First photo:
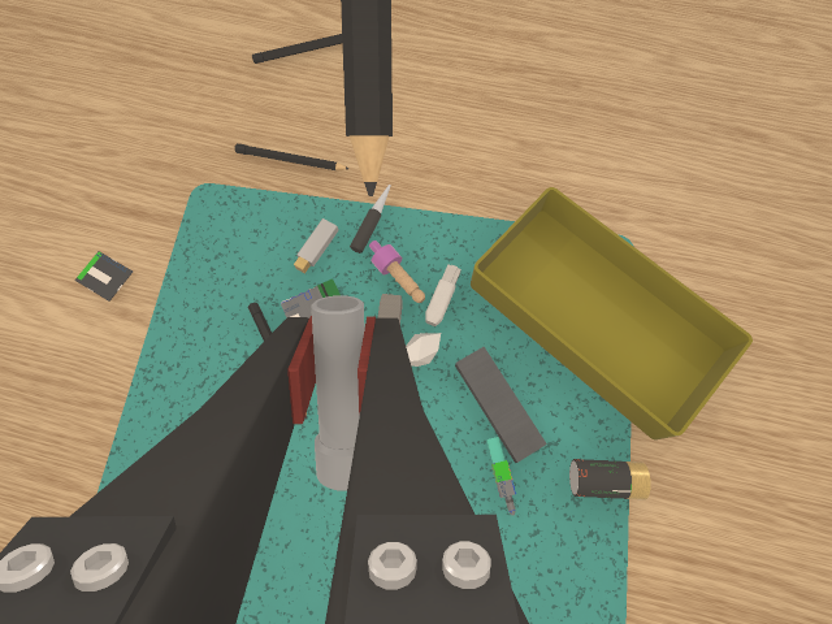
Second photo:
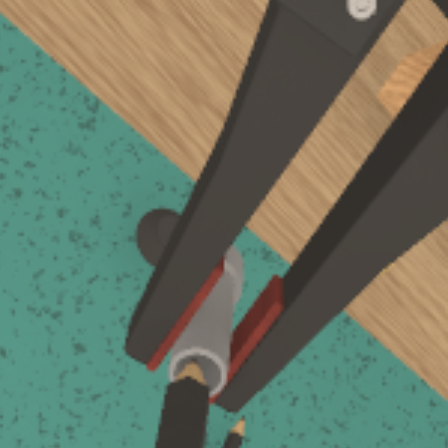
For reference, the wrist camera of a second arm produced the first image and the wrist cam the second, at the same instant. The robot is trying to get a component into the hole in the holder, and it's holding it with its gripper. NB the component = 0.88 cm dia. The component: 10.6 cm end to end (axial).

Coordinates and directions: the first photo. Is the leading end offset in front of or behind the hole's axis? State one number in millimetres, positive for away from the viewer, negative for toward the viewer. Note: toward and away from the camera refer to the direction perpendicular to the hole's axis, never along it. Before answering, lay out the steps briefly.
The first photo: leading end at (370, 196), hole at (337, 303)
The second photo: leading end at (194, 360), hole at (197, 374)
Let g be the gap along the axis, d the offset away from the first photo's camera, and s the offset to the right in the first photo
s ≈ 8.0 mm
In the first photo it looks 20.6 mm out along the axis: 0.94 g + 0.33 d - 0.01 s = 20.6
In the second photo it looks -2.5 mm out along the axis: 0.55 g + 0.79 d - 0.27 s = -2.5
Solving: g = 29.3 mm, d = -20.8 mm
Final answer: -20.8

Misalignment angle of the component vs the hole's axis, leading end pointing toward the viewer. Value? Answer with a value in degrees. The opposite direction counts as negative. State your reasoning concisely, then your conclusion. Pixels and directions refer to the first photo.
If it were straight, the component would be seen about 82° from end-on
It's seen about 84° from end-on
Its back end leans 84 - 82 = 2° away from the viewer, so its leading end points toward the viewer
Final answer: 2

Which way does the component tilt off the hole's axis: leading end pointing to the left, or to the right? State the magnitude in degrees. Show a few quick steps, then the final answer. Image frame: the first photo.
Leading end at (370, 196)
30 mm back along its center line: (366, 23)
If it were straight, that would be at (367, 22)
The difference has a component of 0.2 px to the left
At about 5.7 px/mm, that's 0.2 / 5.7 = 0.0 mm
Its back end leans asin(0.0 / 30) = 0° that way
Final answer: 0°

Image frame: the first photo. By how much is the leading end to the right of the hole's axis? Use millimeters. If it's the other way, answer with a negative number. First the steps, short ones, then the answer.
Leading end at (370, 196), hole at (337, 303)
Gap along the axis ≈ 29.1 mm
Pushed straight in, it lands at (373, 334)
Its miss has a component of 34.9 px to the right
Scale that way ≈ 4.37 px/mm
Offset = 34.9 / 4.37 = 8.0 mm
Final answer: 8.0
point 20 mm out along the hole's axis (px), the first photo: (333, 223)
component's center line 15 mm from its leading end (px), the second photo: (186, 409)
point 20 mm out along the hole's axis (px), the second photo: (190, 428)
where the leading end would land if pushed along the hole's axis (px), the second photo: (205, 283)
